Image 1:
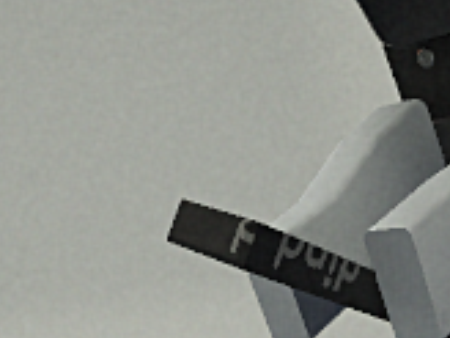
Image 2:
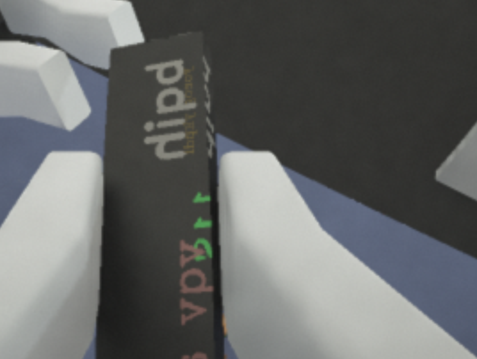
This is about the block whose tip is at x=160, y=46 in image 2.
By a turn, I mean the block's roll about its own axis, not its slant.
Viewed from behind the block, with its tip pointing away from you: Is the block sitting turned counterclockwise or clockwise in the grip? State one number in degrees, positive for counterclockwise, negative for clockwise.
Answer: 18
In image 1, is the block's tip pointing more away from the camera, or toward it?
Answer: toward
